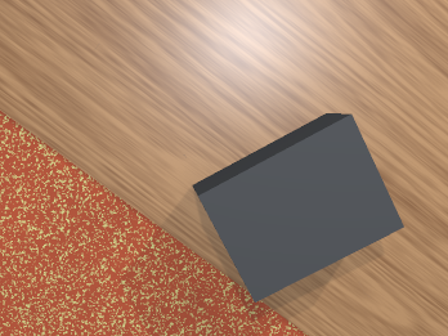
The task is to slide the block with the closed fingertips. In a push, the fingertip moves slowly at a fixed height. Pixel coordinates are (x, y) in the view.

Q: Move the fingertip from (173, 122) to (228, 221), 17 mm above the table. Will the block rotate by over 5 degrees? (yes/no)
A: yes
